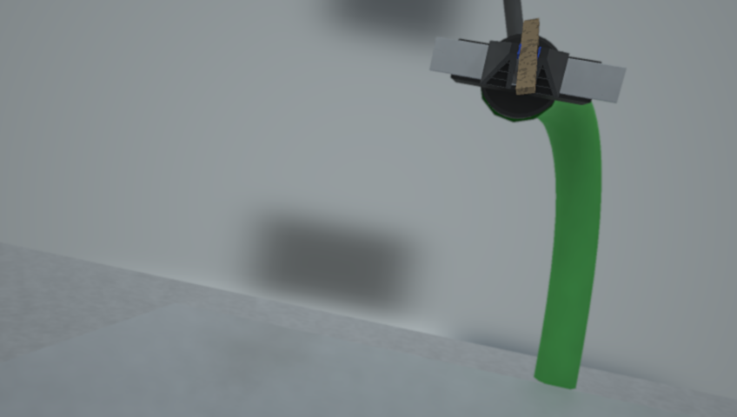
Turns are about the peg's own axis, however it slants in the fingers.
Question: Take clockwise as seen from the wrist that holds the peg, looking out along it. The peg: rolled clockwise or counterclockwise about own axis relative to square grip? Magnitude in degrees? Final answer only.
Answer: 18° clockwise
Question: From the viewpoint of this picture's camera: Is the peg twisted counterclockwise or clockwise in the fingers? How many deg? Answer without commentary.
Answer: 18° counterclockwise
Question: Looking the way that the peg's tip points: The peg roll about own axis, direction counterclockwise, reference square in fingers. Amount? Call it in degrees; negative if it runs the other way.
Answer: -18
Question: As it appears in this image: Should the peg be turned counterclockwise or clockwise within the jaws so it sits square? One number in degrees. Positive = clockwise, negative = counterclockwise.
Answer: +18
